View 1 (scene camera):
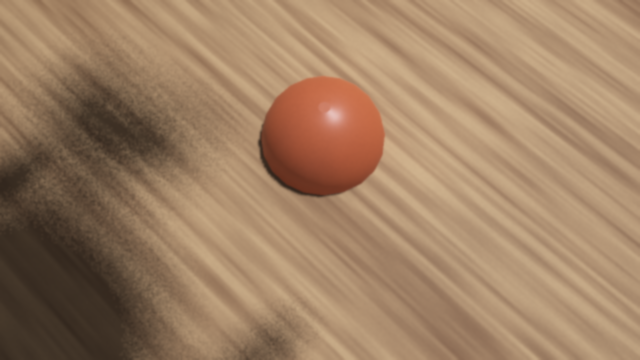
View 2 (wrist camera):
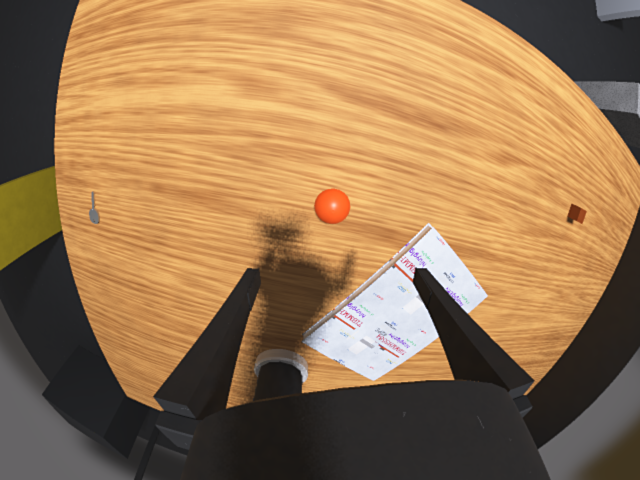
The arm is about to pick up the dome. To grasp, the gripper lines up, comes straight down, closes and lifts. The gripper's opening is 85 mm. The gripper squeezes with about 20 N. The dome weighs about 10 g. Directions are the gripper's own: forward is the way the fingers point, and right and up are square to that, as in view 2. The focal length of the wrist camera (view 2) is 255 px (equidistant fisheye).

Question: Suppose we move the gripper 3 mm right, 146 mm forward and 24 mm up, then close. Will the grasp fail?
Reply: Yes

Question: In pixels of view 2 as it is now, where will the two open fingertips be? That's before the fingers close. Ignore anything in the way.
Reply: (292, 180) and (373, 181)

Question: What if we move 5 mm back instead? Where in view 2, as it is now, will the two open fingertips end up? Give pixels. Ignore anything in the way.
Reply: (258, 280) and (416, 280)

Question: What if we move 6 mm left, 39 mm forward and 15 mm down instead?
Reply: (265, 263) and (384, 264)
